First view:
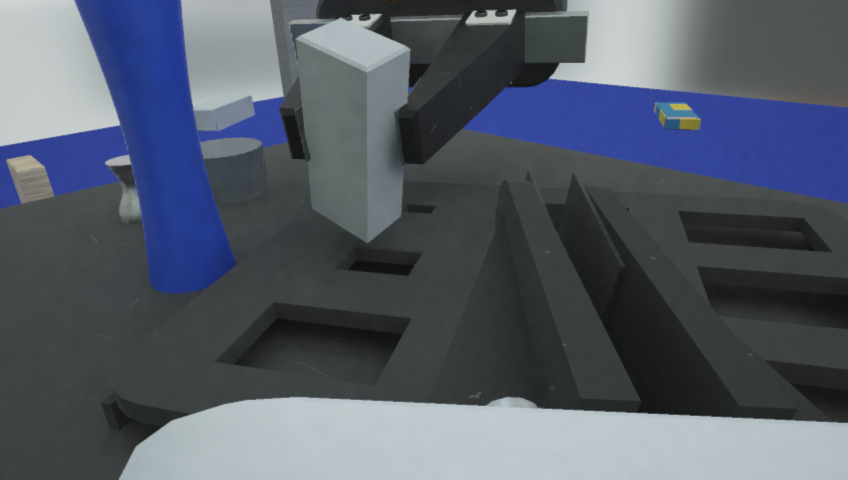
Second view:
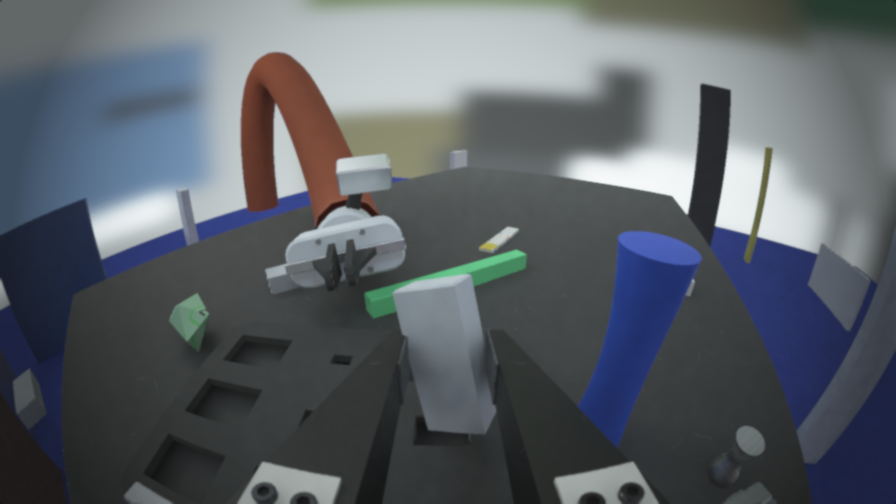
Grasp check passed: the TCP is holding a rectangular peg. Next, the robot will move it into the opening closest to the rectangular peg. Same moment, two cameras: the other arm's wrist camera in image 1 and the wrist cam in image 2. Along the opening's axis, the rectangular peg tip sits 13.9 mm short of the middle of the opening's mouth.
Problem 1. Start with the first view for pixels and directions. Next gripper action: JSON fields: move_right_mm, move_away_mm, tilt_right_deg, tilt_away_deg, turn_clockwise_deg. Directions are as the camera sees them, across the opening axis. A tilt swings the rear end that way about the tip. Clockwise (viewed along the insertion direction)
{"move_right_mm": 6.3, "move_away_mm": -8.7, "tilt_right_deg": -4, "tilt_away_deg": 22, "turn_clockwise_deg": -21}
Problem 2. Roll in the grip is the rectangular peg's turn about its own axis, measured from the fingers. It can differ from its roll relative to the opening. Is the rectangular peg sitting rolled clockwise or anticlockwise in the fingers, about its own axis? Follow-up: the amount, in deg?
clockwise, 23°
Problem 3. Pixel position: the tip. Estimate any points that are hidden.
(356, 214)
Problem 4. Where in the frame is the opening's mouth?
(379, 259)
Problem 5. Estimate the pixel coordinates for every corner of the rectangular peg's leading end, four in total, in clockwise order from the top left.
(315, 210), (347, 188), (397, 218), (367, 242)
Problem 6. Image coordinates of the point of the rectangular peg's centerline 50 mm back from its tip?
(353, 82)
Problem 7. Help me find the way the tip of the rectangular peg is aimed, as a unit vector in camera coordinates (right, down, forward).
[-0.07, 0.70, 0.71]
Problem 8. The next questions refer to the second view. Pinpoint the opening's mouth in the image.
(442, 430)
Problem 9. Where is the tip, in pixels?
(463, 421)
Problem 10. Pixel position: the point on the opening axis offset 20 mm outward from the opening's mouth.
(441, 403)
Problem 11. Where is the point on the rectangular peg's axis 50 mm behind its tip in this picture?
(438, 313)
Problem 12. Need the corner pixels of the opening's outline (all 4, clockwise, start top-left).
(416, 415), (468, 415), (470, 444), (413, 444)
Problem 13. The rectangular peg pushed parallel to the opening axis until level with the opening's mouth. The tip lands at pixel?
(462, 439)
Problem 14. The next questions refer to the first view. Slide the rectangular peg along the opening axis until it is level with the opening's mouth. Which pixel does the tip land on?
(360, 250)
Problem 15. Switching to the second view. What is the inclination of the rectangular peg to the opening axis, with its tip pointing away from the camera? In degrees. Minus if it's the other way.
-18
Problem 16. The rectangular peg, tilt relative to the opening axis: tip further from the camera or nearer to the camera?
nearer
